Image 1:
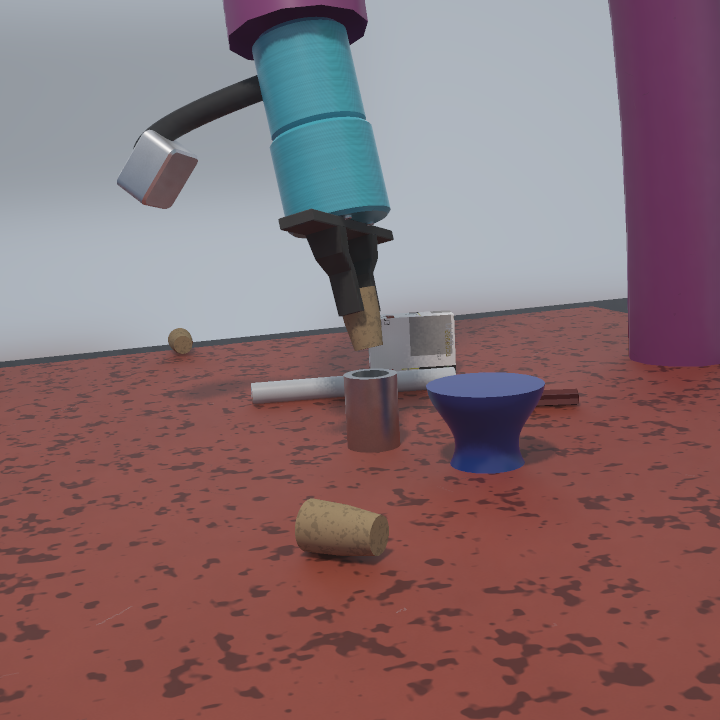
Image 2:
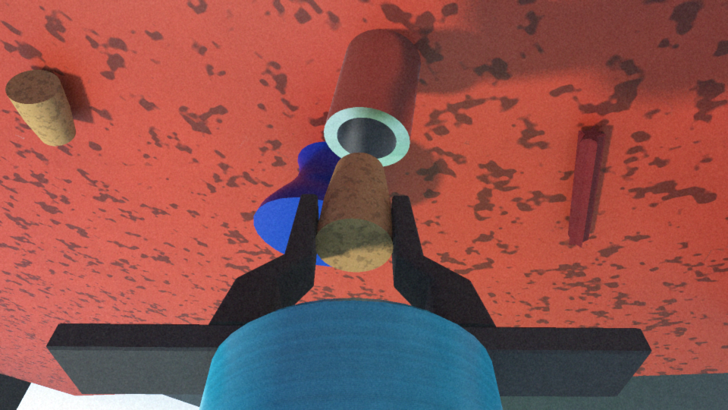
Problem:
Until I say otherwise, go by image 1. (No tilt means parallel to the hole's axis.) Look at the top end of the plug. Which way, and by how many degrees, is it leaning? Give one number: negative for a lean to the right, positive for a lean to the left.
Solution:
+10°
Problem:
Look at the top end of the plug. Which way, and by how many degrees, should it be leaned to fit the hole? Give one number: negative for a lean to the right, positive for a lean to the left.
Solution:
-10°
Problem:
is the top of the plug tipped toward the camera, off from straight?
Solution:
no
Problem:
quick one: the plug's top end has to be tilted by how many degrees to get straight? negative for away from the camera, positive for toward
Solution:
+10°
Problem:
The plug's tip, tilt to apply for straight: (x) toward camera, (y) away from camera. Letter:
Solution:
y
